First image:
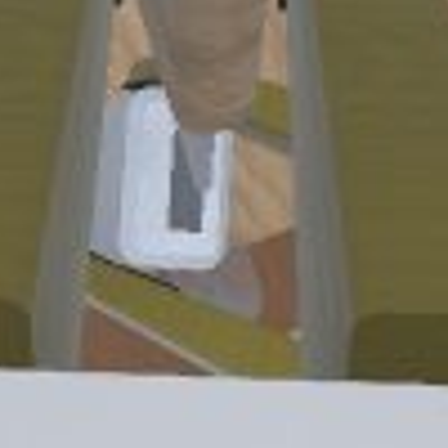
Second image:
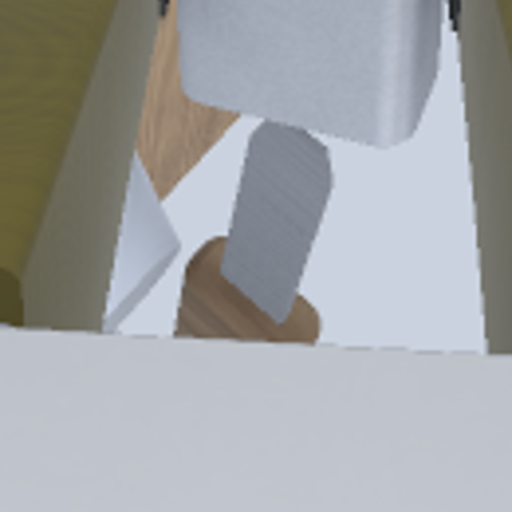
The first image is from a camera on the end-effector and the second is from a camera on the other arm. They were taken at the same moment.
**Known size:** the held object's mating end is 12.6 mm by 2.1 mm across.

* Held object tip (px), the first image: (192, 168)
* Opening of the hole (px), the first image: (187, 181)
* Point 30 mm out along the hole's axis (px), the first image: (240, 177)
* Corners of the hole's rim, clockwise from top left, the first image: (173, 130), (207, 133), (201, 232), (167, 230)
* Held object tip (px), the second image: (299, 130)
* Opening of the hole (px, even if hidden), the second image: (310, 96)
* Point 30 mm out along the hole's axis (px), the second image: (308, 265)
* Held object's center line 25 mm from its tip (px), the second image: (276, 213)
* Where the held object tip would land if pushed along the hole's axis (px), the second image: (300, 86)
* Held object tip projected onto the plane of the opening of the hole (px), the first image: (181, 169)
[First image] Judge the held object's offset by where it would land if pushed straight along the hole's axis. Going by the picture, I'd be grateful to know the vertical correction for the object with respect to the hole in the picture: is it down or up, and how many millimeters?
Down, 2.0 mm
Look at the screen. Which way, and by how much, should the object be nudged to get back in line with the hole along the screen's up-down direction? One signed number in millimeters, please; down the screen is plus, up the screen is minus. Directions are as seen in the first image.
+2.0 mm
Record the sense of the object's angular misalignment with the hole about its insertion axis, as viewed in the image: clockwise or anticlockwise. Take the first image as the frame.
anticlockwise
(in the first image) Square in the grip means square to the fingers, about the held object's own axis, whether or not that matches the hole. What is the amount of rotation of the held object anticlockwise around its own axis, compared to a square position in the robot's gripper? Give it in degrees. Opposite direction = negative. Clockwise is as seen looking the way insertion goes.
19.1
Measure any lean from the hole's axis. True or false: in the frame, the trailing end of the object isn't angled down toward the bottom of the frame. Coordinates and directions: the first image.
True
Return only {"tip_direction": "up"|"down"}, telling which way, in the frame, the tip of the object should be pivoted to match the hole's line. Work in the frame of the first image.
{"tip_direction": "up"}
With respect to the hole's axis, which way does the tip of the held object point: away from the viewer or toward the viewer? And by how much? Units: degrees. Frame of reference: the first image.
Away, 14.0 degrees
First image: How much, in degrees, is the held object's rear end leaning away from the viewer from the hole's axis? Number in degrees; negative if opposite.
-14.0
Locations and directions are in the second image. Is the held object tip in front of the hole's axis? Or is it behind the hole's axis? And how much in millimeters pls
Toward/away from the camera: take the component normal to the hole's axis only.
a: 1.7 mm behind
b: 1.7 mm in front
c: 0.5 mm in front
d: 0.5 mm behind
a
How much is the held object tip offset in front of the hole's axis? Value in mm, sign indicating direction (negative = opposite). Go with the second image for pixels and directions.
-1.7
